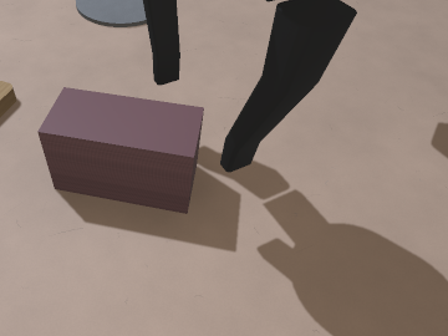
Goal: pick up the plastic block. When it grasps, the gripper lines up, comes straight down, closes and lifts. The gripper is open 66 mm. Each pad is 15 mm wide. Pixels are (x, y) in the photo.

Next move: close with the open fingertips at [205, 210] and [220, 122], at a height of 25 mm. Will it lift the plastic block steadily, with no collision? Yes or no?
No
